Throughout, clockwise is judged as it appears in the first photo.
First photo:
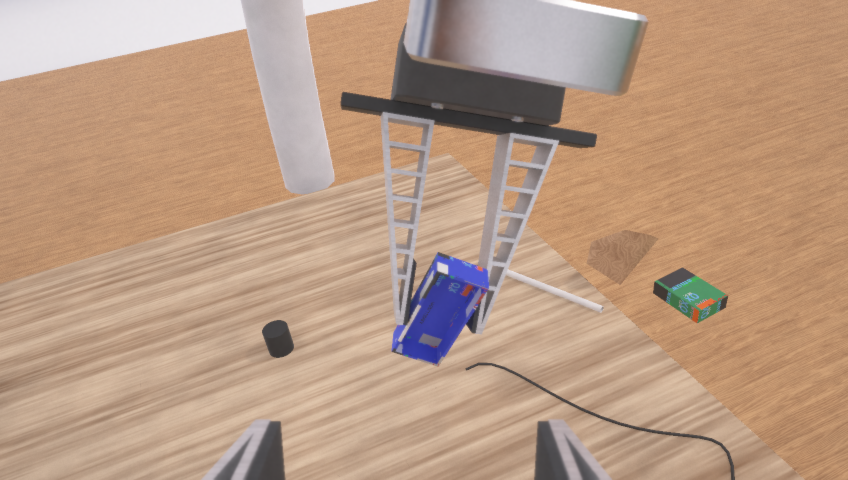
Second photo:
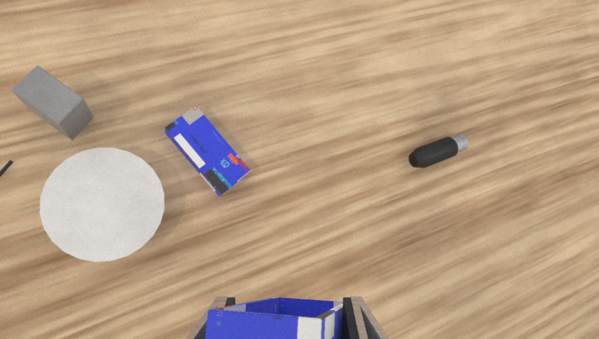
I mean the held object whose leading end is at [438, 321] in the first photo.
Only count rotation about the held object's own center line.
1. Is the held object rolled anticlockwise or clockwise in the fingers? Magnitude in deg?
12° clockwise
